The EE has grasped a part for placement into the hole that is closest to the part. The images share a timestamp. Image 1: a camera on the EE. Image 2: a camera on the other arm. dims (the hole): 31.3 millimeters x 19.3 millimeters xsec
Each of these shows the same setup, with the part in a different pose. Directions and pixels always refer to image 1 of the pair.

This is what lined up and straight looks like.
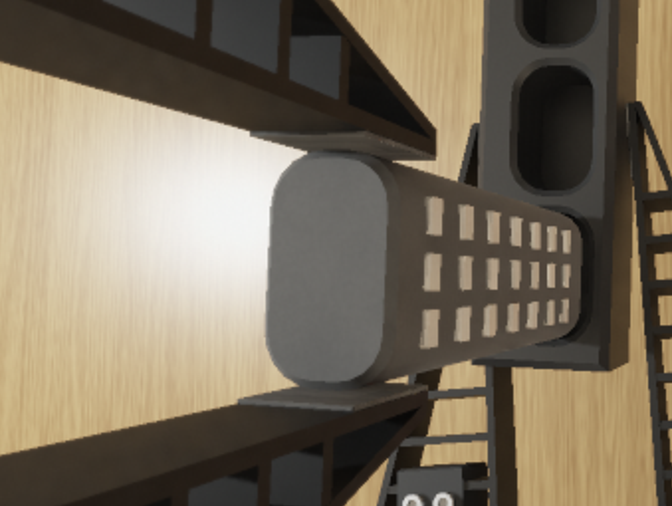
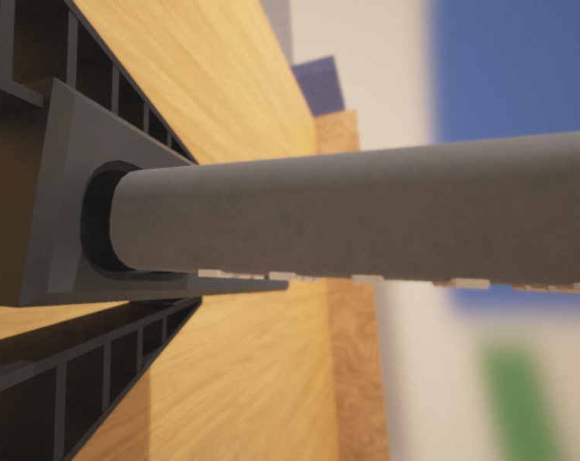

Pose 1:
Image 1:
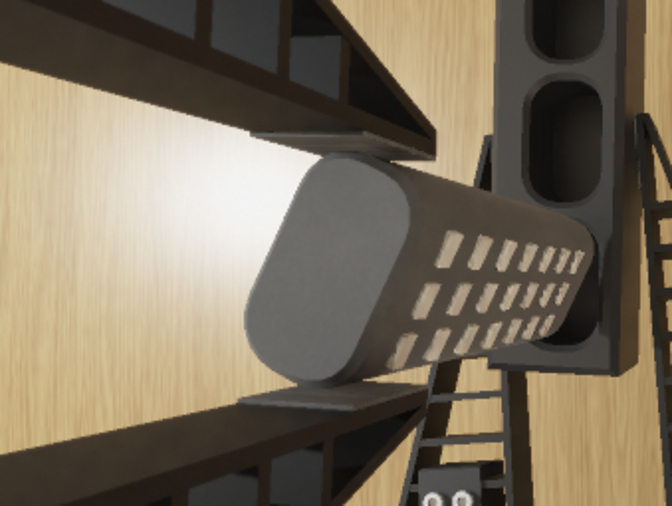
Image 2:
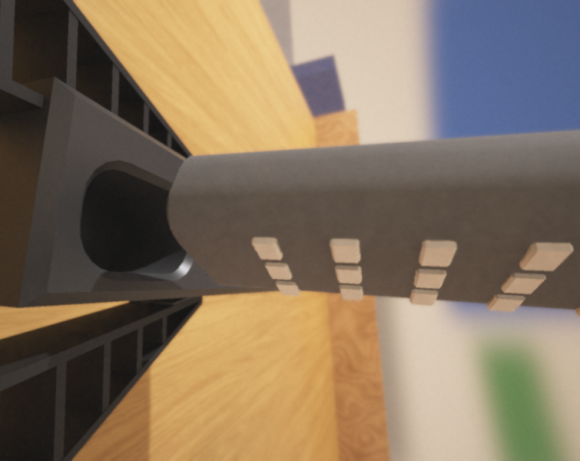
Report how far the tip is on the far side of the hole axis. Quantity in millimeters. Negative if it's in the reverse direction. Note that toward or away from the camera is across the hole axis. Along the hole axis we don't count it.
0
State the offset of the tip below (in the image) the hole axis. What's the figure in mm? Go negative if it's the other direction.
-3
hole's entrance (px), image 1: (560, 284)

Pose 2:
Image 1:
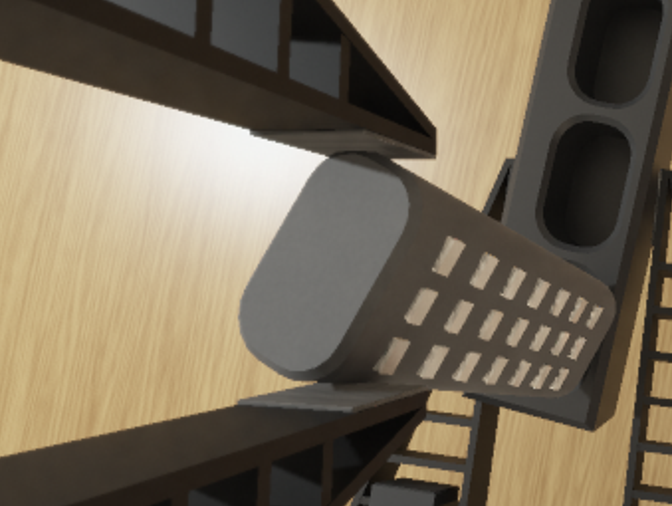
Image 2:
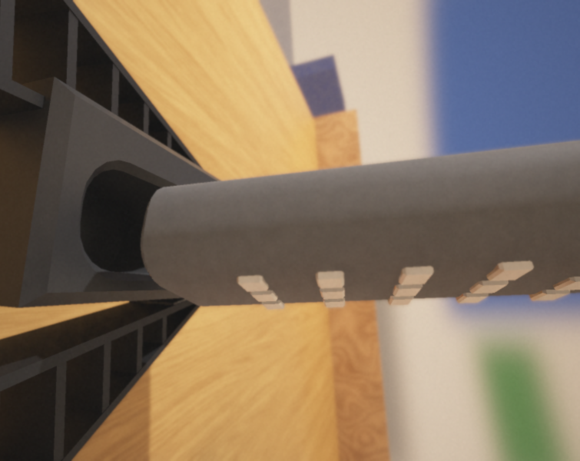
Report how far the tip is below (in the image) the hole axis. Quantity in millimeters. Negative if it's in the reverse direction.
1
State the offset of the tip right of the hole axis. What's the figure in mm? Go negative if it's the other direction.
5
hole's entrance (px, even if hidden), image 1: (553, 327)

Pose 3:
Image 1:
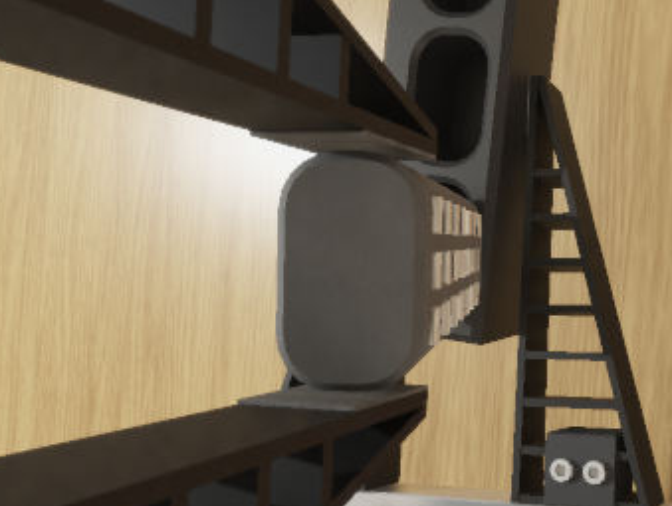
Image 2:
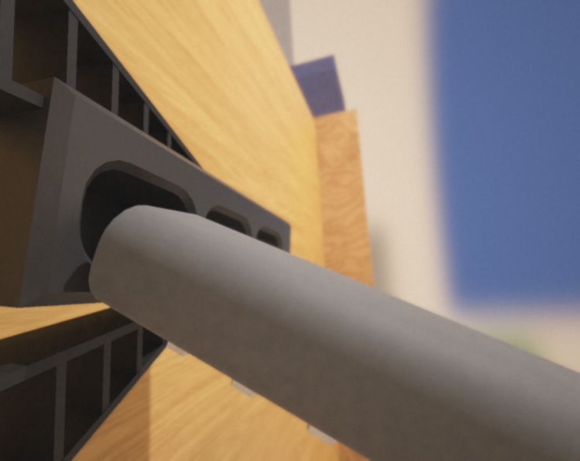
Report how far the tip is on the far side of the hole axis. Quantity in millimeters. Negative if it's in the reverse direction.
-5
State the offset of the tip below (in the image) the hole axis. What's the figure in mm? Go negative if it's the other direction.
3
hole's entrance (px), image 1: (430, 245)
